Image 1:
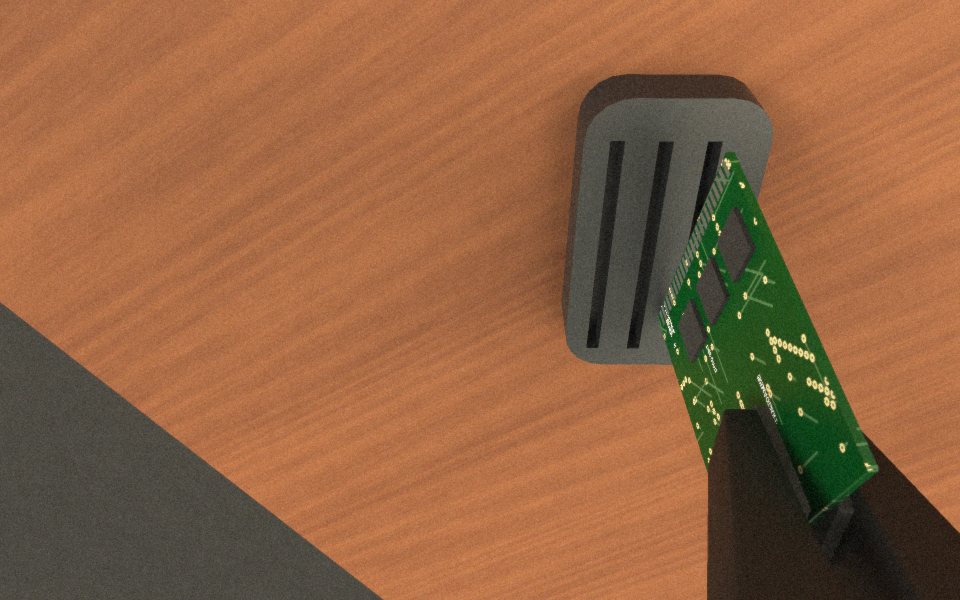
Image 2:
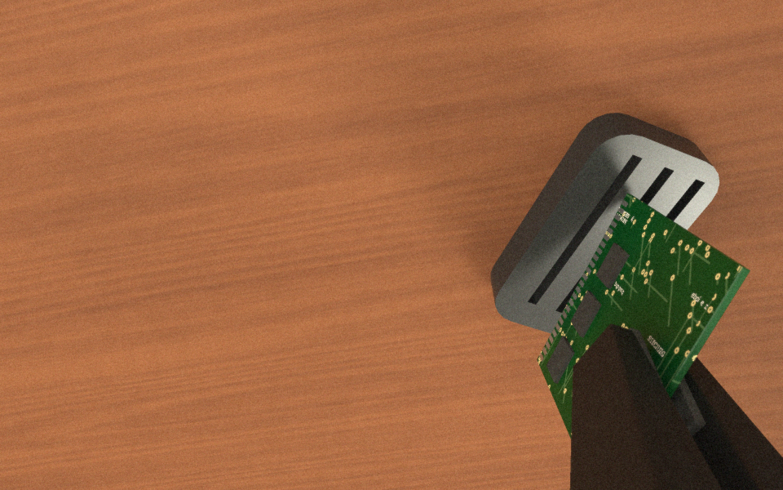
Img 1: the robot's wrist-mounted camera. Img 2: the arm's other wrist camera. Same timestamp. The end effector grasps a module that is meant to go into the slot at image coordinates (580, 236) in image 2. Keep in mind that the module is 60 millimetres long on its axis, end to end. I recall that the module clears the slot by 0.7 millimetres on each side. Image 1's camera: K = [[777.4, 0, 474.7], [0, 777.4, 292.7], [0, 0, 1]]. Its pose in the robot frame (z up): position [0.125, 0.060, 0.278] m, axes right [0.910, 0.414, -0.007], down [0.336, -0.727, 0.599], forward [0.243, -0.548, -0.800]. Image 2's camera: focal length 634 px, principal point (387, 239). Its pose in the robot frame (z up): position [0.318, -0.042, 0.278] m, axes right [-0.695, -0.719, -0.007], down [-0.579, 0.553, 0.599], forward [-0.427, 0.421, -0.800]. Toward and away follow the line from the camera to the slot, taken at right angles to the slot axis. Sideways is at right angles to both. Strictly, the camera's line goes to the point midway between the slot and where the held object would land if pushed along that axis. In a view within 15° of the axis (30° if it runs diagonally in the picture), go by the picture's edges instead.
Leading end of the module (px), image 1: (690, 244)
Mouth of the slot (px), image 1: (692, 255)
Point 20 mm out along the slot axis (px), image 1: (714, 311)
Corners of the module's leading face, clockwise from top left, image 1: (724, 154), (732, 153), (664, 313), (657, 314)
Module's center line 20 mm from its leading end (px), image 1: (721, 327)
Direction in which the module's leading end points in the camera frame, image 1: [-0.14, -0.81, 0.56]
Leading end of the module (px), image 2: (582, 280)
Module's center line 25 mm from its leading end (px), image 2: (611, 317)
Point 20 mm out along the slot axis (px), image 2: (598, 283)
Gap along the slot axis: 8.4 mm
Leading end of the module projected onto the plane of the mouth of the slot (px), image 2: (575, 261)
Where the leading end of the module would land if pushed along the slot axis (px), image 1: (681, 223)
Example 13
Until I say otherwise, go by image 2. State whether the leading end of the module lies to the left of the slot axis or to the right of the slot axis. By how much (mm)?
Left, 3.6 mm
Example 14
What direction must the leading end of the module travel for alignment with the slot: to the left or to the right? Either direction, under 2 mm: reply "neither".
Right
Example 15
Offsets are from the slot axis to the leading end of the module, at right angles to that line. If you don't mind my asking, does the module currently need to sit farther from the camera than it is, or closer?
closer
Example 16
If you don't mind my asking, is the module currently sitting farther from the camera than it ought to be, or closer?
farther
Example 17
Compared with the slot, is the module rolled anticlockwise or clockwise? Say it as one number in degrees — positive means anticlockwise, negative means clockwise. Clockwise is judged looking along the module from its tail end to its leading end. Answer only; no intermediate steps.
-1
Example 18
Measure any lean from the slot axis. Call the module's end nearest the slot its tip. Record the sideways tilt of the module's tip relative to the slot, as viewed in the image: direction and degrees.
Left, 8°
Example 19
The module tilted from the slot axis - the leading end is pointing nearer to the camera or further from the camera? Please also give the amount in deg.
Further, 19 deg
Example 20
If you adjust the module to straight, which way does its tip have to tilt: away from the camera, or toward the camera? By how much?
Toward the camera, 19 degrees
